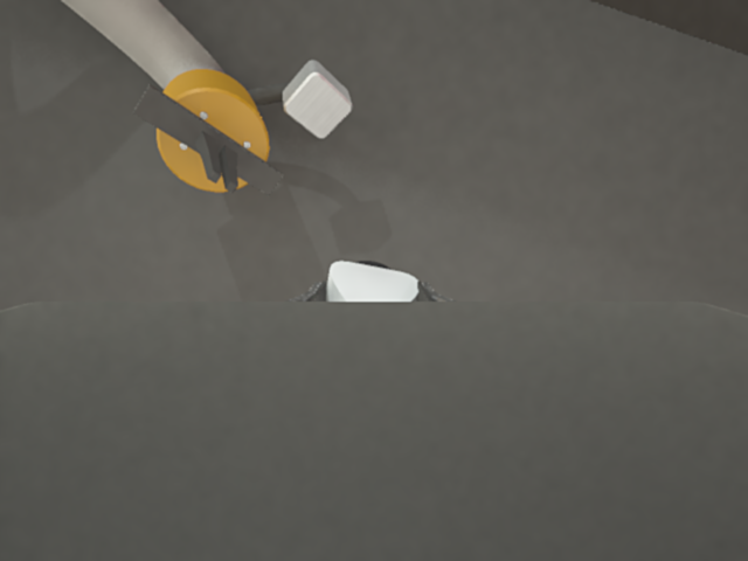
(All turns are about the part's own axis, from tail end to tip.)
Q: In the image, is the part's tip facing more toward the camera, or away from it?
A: Away
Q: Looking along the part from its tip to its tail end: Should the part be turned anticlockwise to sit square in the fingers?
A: No
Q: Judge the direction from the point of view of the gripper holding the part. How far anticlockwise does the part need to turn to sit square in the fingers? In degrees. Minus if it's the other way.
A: 11
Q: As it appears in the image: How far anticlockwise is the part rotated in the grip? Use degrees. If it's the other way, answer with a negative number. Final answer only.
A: -11
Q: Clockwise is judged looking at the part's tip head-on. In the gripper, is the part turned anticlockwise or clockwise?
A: Anticlockwise
